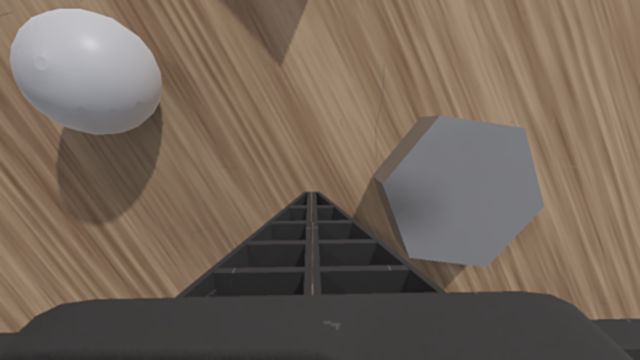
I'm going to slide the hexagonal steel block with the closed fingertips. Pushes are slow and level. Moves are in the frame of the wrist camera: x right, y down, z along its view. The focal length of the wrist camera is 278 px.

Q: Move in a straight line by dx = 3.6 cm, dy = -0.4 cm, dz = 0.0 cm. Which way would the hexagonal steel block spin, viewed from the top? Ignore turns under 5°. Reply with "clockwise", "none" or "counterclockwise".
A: none
